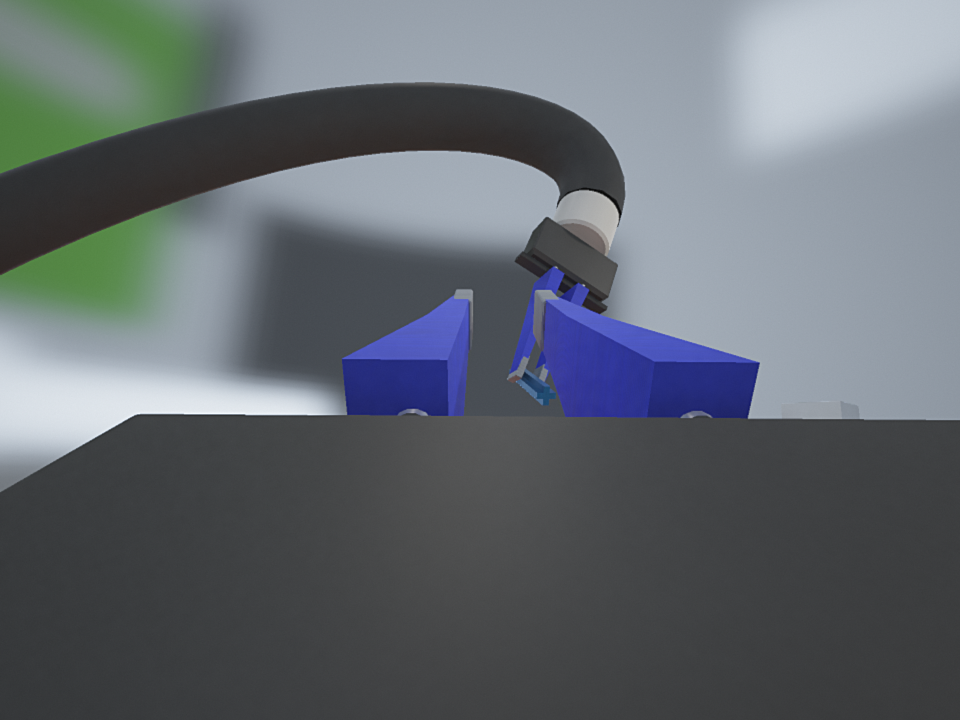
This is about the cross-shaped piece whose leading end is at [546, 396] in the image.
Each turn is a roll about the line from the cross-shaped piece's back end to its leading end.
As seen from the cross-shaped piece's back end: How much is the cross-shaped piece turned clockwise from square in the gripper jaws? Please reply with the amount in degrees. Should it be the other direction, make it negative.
+29
